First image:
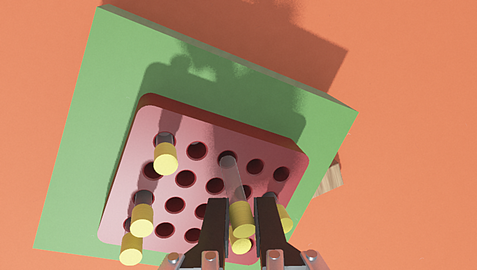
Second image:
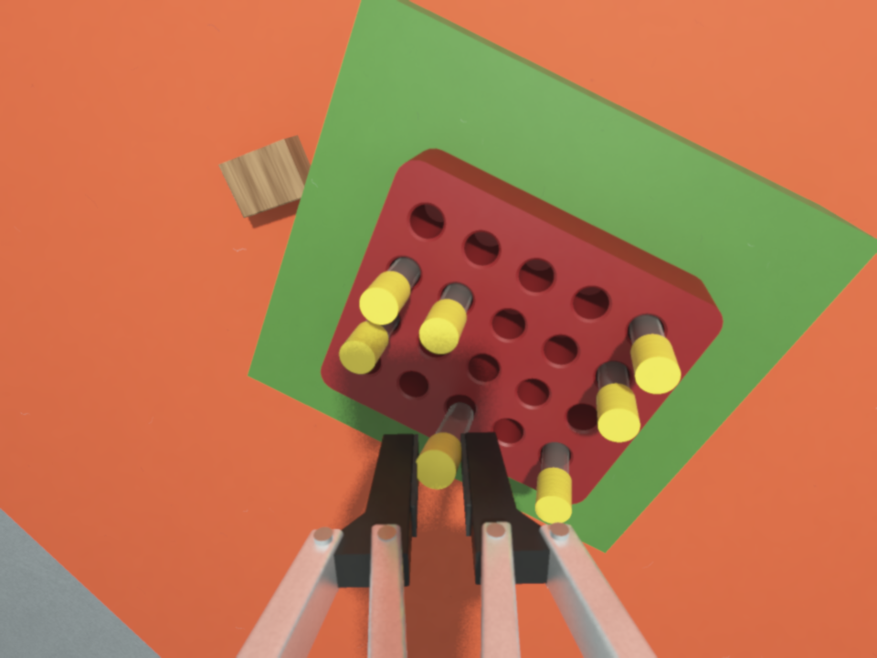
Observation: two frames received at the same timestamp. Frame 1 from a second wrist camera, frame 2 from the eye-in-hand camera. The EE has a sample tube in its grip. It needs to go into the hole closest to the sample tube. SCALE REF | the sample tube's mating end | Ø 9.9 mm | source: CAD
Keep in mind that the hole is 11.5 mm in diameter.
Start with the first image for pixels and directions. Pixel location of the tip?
(227, 160)
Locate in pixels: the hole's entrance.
(227, 159)
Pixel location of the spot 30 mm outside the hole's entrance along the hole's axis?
(238, 184)
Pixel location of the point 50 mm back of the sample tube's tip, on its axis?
(244, 230)
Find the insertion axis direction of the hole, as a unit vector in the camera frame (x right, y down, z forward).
[-0.23, -0.39, 0.89]
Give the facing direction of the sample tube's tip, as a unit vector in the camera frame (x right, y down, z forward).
[-0.20, -0.64, 0.74]
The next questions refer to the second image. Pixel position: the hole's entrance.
(460, 409)
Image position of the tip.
(460, 414)
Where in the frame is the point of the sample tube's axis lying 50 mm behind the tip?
(435, 468)
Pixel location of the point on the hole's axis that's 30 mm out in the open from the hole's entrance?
(444, 459)
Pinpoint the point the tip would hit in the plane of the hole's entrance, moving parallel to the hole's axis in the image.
(462, 410)
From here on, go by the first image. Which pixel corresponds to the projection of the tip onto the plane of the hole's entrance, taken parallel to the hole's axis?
(226, 158)
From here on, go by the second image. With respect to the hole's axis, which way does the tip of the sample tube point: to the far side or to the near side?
Far side
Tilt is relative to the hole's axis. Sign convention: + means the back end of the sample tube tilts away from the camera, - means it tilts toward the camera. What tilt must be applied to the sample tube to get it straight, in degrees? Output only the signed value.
+16
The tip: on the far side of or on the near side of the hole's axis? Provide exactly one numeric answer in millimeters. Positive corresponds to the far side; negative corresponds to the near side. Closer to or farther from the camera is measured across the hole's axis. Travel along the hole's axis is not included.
0.4
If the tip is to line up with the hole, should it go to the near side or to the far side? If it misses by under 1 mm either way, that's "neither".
neither
